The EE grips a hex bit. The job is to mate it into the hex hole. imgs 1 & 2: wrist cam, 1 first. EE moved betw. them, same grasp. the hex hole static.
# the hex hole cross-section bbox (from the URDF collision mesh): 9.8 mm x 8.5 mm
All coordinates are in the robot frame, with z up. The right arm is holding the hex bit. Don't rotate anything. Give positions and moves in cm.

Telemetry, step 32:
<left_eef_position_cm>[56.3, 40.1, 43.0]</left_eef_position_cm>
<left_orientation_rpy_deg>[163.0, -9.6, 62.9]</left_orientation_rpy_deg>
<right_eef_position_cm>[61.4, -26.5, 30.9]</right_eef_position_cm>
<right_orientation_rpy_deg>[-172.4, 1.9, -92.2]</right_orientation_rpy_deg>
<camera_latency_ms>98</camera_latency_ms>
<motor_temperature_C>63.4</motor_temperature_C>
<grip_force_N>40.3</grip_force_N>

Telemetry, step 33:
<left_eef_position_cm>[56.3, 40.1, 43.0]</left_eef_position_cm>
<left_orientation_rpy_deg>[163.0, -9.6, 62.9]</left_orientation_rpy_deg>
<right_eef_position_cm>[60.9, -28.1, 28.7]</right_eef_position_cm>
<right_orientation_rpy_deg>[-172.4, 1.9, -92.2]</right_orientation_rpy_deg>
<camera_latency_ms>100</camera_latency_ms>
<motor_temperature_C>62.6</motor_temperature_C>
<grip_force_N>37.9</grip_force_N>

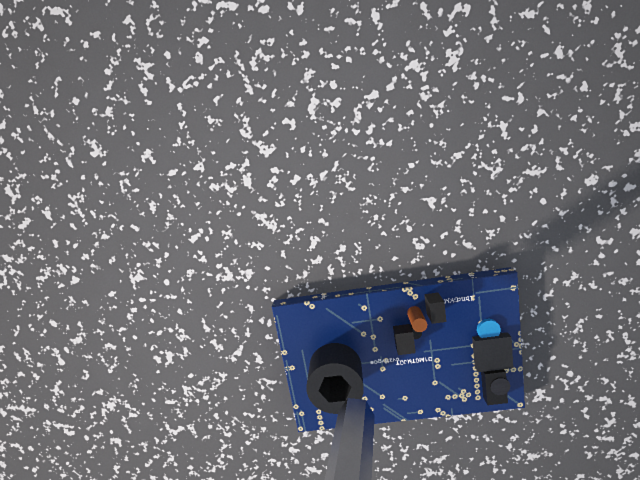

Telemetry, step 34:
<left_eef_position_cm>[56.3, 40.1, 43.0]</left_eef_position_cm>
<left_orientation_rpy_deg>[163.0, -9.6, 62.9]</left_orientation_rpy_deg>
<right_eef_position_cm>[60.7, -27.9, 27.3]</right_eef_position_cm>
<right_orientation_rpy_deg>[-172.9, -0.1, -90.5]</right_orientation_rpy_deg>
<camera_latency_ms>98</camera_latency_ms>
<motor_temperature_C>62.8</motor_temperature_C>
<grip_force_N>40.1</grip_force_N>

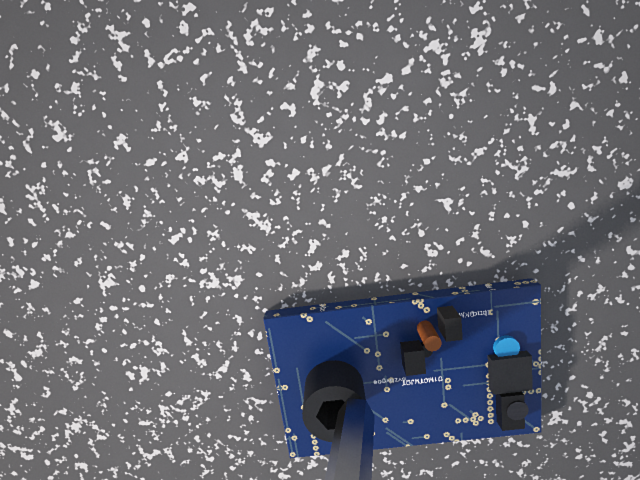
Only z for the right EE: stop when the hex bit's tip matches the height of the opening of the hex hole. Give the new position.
[60.7, -27.9, 27.2]
